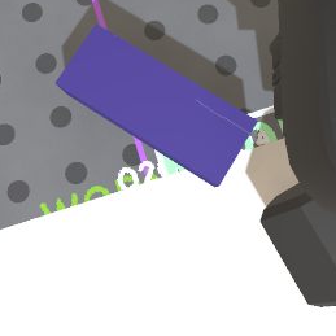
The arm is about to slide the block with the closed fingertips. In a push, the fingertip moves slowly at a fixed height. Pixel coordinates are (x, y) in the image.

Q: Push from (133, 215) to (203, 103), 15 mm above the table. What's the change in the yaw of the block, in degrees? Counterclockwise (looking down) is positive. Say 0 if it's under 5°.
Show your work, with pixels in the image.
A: In the image, it goes mostly up.
The center of mass is at (156, 107).
The push's line passes right of the center of mass.
Pushing up, right of the center of mass, turns it counterclockwise.
Answer: 51
